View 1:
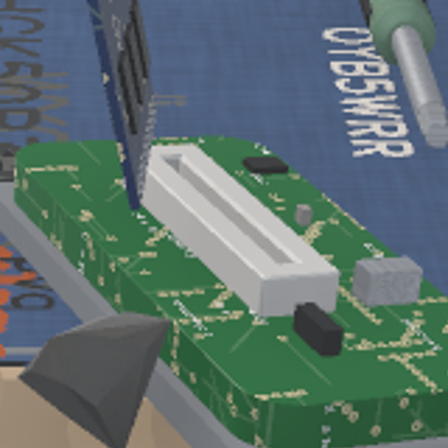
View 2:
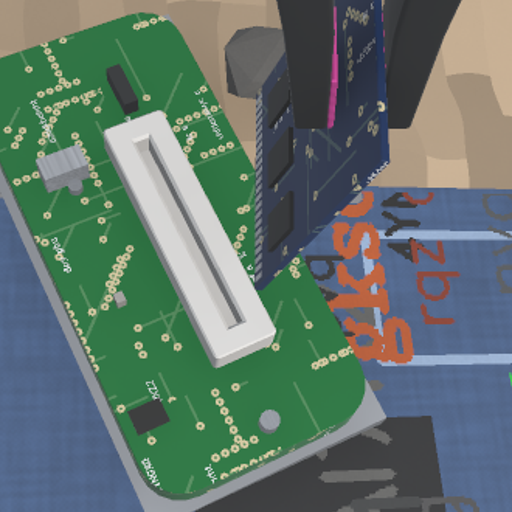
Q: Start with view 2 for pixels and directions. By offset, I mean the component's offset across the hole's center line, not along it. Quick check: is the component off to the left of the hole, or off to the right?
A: It's off to the right.
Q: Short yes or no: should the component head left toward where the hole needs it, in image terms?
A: Yes
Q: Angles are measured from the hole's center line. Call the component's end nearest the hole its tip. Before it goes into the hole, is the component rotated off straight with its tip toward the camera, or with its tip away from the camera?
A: It's rotated with its tip toward the camera.
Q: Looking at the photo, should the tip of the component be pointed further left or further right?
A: It should be pointed further right.
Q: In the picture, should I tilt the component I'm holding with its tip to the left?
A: No
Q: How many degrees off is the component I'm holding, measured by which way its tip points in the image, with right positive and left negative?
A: -15.2°
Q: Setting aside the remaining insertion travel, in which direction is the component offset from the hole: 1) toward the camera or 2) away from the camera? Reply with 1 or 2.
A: 2
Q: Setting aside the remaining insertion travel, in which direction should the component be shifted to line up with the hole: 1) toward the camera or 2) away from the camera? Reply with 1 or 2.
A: 1
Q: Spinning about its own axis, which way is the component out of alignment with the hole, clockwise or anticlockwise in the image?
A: It's out clockwise.
